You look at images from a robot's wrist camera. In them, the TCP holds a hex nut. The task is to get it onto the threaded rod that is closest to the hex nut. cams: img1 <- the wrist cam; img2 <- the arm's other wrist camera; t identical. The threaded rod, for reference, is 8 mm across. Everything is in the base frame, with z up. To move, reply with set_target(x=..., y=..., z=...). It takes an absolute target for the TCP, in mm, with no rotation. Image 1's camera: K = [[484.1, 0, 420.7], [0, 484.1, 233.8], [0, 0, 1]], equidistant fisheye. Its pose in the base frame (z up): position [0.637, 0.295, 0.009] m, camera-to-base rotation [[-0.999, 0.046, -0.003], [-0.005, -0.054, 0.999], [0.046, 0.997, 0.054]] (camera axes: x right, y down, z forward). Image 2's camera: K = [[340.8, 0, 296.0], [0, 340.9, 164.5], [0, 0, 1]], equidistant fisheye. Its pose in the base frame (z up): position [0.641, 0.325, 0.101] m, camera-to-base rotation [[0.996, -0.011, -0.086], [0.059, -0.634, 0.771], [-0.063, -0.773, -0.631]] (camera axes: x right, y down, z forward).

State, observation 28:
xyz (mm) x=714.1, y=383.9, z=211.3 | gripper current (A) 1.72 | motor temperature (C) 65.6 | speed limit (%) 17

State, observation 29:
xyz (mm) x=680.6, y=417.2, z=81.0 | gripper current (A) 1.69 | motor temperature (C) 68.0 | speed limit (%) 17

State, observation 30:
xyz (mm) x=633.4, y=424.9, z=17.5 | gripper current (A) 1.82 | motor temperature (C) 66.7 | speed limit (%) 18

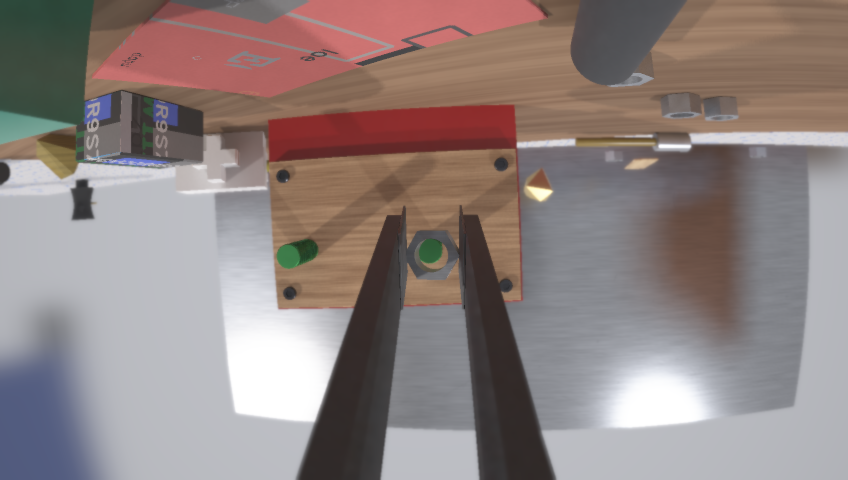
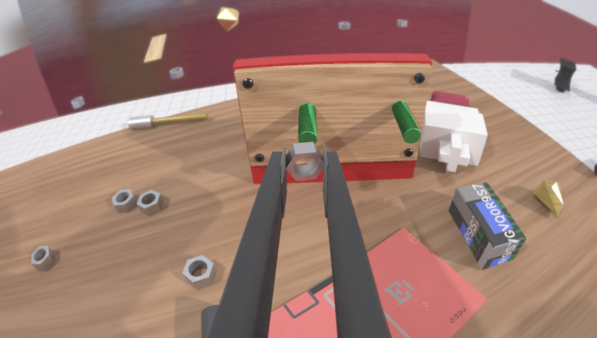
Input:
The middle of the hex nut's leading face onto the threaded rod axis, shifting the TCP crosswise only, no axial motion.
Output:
set_target(x=635.1, y=425.0, z=17.8)
